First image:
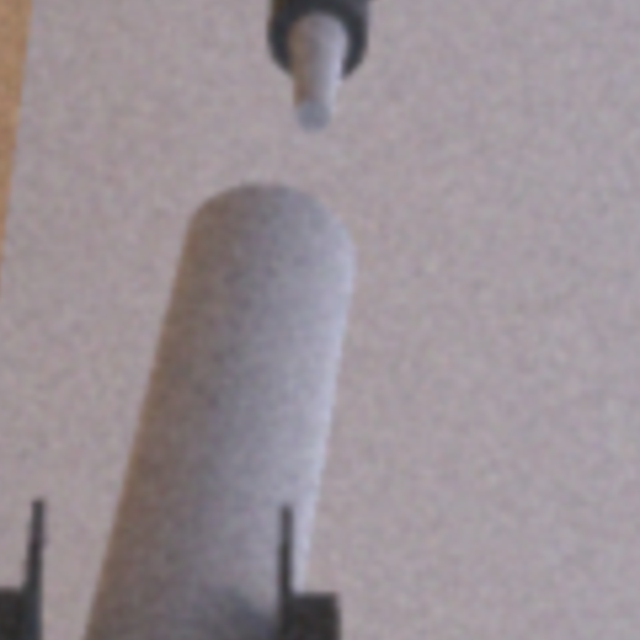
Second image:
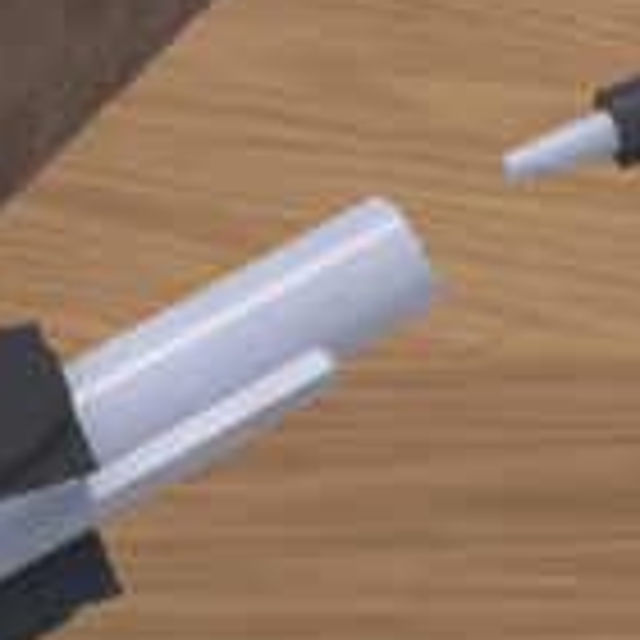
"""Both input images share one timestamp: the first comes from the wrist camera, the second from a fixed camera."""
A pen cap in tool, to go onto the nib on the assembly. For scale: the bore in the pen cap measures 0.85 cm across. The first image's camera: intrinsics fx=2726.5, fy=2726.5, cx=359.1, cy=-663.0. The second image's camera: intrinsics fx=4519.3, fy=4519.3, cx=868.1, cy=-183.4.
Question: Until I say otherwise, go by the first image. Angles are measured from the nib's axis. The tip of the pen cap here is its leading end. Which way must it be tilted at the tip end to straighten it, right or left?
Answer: left
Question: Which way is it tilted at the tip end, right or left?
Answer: right
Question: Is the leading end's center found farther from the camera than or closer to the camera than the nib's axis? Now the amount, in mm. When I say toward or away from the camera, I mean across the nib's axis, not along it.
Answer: 3.2 mm farther
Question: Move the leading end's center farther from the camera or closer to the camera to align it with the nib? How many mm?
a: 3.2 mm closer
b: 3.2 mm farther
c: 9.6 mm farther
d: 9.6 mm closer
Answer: a
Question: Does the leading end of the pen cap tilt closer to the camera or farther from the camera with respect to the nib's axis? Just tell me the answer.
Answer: closer
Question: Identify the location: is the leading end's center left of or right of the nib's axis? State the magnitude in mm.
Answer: 2.2 mm left
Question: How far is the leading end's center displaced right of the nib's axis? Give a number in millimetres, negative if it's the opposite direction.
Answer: -2.2
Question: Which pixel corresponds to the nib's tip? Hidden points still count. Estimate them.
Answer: (313, 115)
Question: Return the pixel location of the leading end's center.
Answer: (270, 250)
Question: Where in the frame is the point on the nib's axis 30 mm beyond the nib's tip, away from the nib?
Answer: (295, 395)
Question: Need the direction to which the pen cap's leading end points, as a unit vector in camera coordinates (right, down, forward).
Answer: [0.11, -0.37, 0.92]
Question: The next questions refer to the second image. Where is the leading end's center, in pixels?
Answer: (406, 250)
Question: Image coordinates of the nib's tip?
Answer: (505, 169)
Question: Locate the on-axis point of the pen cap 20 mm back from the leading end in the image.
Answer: (208, 360)
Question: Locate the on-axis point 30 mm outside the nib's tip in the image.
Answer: (188, 286)
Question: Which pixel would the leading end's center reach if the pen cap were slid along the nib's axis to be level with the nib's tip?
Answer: (523, 207)
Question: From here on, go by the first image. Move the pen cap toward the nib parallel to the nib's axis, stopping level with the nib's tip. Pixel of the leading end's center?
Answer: (278, 155)
